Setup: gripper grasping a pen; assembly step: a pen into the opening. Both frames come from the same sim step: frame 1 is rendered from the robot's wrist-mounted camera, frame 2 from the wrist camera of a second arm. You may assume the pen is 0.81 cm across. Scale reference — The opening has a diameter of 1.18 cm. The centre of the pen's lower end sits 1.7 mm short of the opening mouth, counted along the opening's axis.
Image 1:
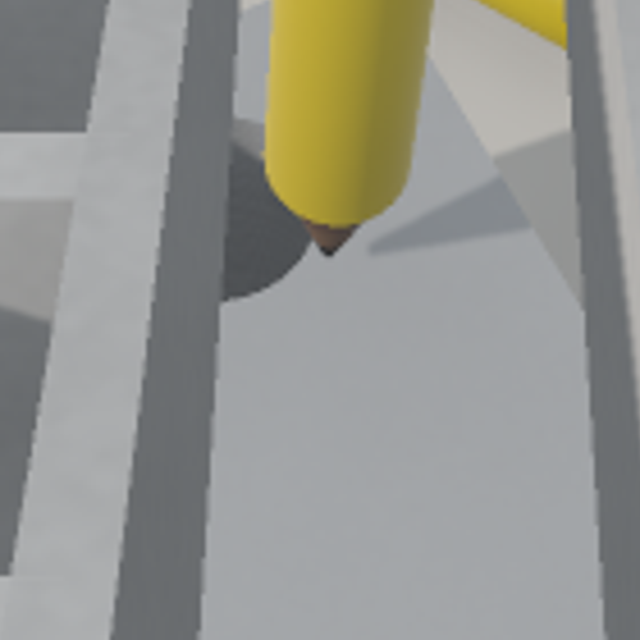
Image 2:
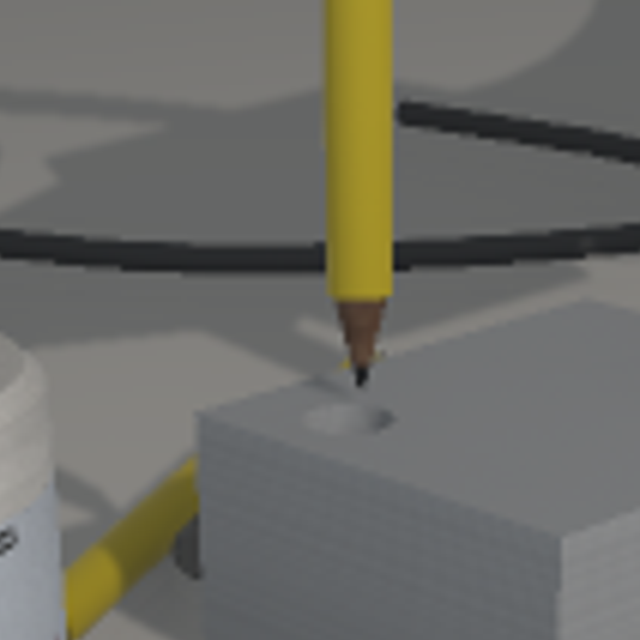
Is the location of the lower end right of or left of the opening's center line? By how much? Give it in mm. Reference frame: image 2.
2 mm right
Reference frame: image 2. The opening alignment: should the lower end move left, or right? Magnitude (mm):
2 mm left
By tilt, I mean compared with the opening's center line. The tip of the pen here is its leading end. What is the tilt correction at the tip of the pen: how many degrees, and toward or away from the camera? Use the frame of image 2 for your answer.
4° away from the camera
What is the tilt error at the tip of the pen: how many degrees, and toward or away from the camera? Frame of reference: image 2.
4° toward the camera
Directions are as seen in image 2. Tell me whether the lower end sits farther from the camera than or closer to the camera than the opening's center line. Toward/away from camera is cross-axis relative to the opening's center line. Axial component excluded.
farther
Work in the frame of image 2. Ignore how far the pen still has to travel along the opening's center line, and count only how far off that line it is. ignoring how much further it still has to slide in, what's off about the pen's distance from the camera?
it's too far
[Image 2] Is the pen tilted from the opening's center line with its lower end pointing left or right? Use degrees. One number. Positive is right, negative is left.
1
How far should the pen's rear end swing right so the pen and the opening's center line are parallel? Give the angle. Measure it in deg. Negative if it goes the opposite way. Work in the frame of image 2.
1
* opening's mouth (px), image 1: (220, 206)
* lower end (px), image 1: (328, 250)
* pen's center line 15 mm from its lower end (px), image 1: (341, 122)
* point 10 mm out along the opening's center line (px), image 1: (211, 122)
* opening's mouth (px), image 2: (347, 419)
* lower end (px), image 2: (361, 387)
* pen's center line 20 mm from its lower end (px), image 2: (359, 216)
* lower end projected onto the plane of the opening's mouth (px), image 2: (361, 401)
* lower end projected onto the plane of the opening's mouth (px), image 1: (328, 264)
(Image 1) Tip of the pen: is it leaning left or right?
Left.
